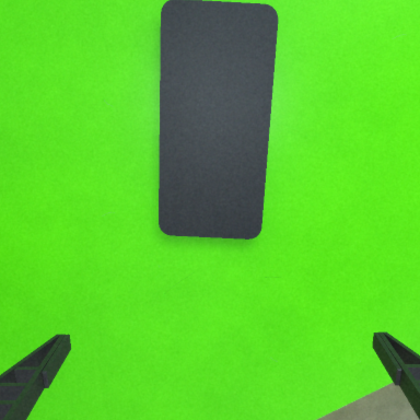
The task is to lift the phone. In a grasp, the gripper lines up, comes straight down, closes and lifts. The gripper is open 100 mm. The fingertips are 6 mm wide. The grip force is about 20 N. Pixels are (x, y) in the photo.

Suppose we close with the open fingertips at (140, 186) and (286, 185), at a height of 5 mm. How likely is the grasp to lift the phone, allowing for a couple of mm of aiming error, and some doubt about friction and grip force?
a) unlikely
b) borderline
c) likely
c
